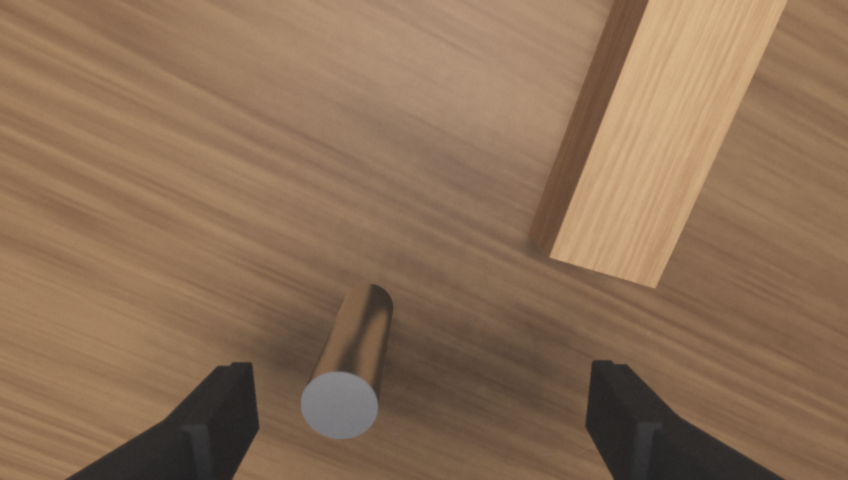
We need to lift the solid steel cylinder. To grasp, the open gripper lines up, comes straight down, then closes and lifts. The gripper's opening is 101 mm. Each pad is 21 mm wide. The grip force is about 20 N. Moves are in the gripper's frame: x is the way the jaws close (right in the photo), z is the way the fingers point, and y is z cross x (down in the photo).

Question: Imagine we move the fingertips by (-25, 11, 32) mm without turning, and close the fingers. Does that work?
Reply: Yes
